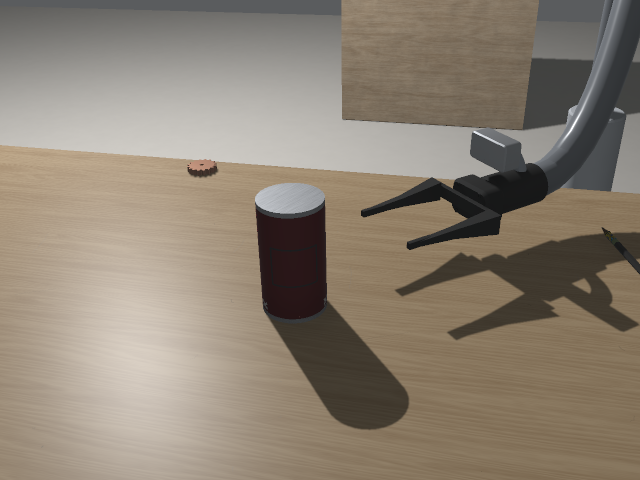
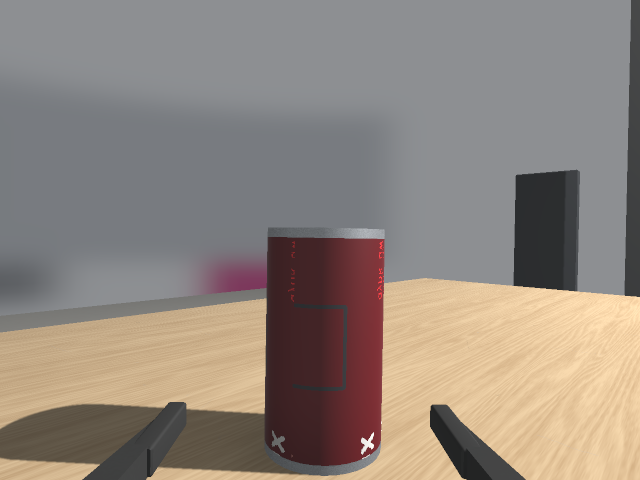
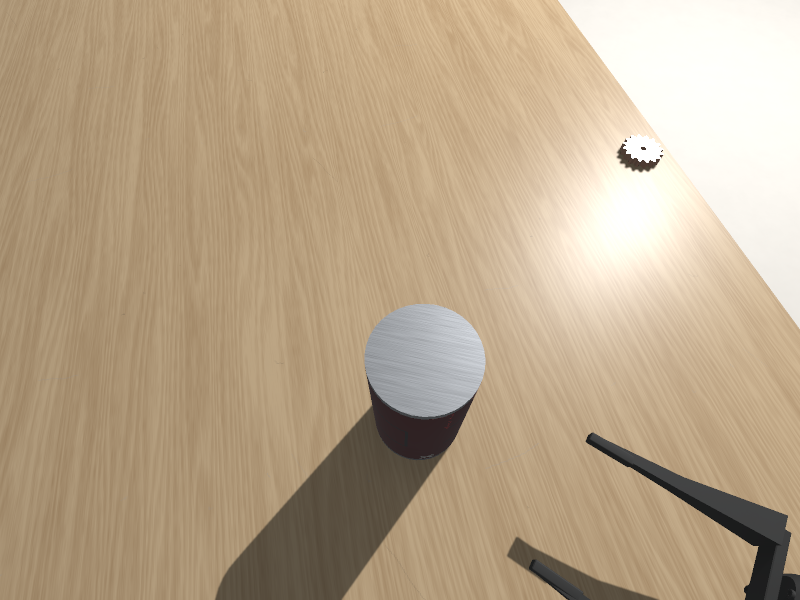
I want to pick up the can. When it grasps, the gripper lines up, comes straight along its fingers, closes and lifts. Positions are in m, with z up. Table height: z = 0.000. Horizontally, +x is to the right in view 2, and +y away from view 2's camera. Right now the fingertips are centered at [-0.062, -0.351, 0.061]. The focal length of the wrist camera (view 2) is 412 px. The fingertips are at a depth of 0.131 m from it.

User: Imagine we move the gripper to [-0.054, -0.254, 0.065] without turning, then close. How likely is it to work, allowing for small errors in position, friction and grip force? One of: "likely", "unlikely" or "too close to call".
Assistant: likely

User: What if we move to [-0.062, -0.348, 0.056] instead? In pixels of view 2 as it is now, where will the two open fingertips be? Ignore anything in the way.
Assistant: [189, 427] and [427, 429]

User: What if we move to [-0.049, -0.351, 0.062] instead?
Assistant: [229, 412] and [472, 415]

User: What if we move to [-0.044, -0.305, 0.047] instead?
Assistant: [263, 401] and [443, 402]

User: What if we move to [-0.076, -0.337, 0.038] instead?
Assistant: [161, 462] and [380, 463]

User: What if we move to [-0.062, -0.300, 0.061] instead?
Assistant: [224, 364] and [399, 366]

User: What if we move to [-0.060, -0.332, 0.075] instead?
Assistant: [212, 351] and [424, 354]
